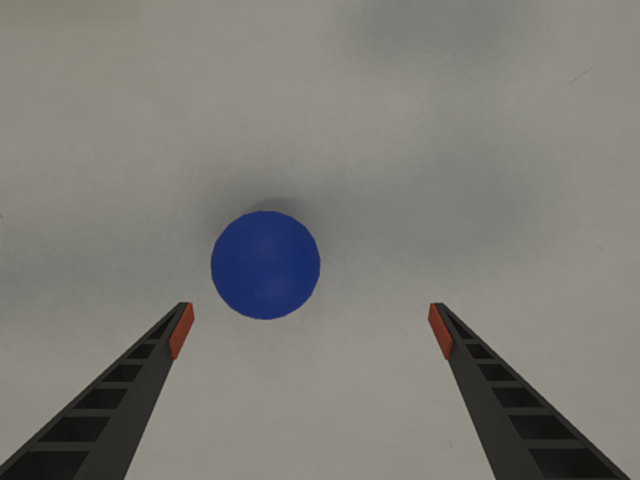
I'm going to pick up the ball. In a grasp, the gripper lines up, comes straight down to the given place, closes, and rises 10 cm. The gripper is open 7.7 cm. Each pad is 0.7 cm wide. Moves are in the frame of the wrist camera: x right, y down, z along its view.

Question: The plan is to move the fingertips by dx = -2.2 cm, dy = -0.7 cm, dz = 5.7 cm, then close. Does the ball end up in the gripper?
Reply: Yes.

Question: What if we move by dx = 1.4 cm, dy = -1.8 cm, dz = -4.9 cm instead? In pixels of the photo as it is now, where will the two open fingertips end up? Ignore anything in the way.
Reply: (186, 267) and (563, 268)

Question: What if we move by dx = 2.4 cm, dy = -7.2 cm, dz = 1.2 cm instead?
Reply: (271, 101) and (485, 104)

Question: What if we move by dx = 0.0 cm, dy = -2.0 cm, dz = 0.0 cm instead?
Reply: (193, 248) and (428, 249)

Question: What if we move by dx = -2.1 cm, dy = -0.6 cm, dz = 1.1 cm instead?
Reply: (144, 287) and (360, 288)

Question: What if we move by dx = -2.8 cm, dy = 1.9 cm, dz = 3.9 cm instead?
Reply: (158, 339) and (338, 339)

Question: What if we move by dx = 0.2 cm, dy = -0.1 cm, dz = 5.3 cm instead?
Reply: (234, 287) and (400, 288)

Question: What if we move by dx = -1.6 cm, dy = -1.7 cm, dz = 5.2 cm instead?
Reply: (195, 253) and (361, 253)
